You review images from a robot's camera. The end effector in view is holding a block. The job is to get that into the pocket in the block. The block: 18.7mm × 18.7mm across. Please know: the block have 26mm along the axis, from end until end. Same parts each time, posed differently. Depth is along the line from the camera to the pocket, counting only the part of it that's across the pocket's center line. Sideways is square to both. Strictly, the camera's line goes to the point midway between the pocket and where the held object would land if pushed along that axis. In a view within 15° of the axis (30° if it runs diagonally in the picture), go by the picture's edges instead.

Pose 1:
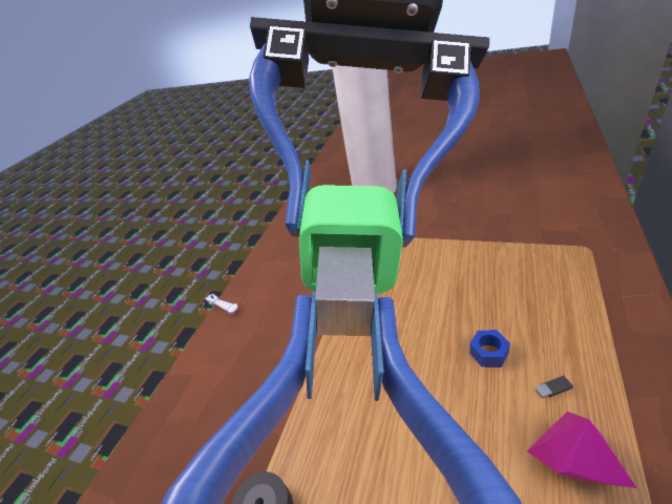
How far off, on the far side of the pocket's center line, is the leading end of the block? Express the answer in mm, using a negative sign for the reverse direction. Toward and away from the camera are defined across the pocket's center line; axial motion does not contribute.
0.0

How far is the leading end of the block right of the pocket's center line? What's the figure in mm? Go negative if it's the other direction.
0.0

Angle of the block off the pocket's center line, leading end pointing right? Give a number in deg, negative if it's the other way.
0

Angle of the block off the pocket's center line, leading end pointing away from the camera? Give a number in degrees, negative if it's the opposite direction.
0

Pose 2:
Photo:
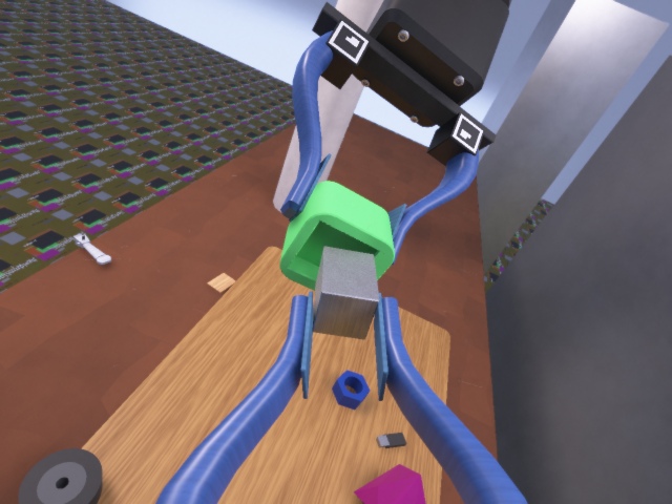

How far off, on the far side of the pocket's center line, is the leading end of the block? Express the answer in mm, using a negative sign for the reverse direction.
1.0

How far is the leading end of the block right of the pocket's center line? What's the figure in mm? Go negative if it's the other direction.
4.5

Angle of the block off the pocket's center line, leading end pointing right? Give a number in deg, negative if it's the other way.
-1

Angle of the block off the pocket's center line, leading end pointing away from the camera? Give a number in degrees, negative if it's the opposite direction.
2

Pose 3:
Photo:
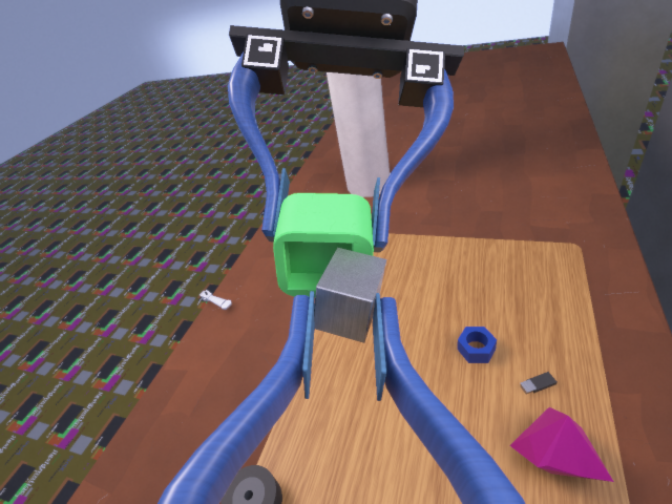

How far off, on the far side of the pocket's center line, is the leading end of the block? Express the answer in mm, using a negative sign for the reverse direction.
-2.3

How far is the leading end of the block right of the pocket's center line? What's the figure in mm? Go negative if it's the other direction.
15.8

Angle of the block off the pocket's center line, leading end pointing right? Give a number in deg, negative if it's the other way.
15

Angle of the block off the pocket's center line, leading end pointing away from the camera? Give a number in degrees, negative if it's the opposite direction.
10

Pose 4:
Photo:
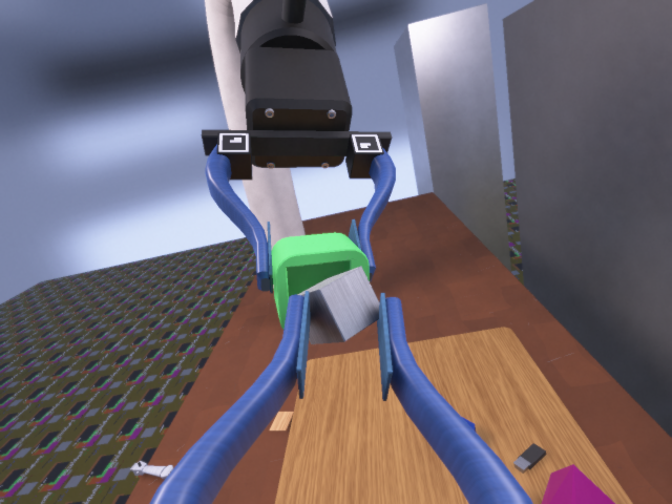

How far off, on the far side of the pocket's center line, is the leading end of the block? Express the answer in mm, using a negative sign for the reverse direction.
1.4

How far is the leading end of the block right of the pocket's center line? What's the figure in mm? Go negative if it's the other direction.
-3.2

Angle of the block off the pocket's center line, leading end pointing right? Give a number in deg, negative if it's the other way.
-27

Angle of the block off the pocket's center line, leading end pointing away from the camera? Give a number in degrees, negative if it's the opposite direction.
22

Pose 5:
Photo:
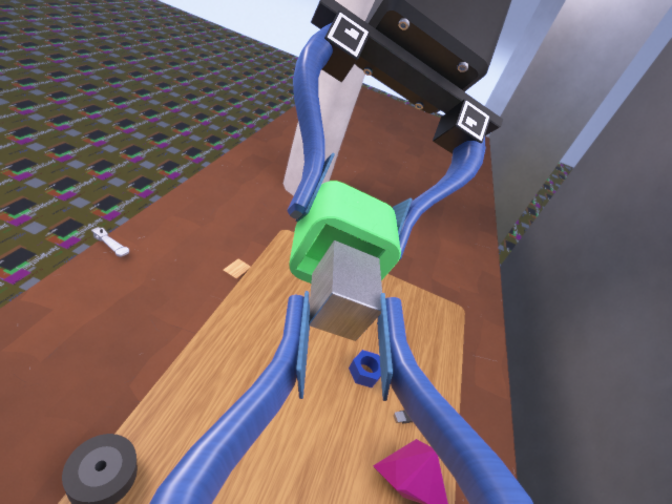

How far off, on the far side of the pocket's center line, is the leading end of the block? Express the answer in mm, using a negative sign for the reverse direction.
-3.7

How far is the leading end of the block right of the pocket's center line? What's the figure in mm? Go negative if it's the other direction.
2.1

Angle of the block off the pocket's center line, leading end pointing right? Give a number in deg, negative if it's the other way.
0

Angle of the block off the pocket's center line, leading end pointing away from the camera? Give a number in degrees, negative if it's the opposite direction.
0

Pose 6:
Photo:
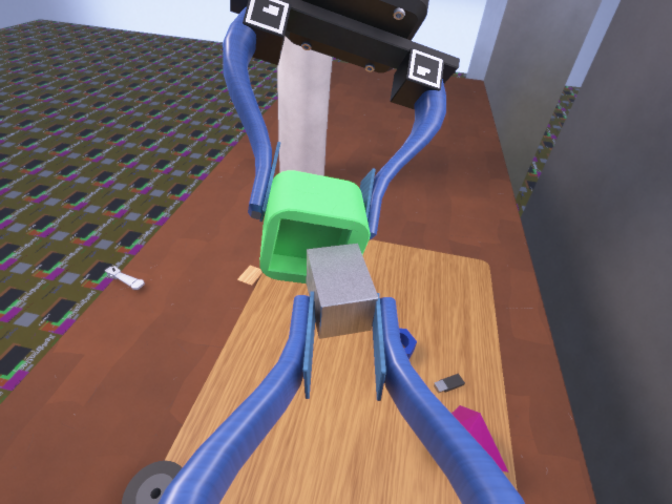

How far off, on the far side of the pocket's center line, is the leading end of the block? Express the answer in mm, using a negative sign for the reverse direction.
2.6

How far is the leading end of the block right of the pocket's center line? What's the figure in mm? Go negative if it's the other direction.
8.1

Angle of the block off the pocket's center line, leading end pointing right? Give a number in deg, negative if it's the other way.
-9

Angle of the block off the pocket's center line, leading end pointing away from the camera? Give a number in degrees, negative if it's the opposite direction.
-3
